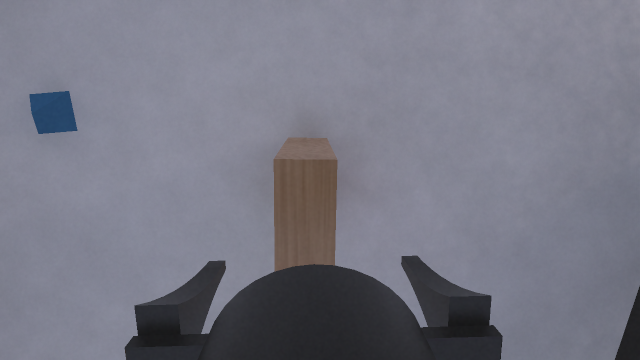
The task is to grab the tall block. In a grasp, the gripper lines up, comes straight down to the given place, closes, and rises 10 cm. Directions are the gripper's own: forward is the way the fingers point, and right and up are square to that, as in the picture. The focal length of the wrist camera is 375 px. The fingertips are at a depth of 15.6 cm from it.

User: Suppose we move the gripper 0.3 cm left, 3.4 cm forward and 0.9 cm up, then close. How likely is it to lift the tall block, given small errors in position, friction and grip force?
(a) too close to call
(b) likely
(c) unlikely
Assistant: a

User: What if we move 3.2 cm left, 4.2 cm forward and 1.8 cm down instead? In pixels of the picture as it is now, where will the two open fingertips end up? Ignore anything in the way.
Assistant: (184, 264) and (321, 261)

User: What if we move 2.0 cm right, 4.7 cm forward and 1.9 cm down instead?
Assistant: (283, 259) and (416, 255)

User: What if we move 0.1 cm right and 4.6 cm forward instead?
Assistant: (246, 228) and (383, 225)
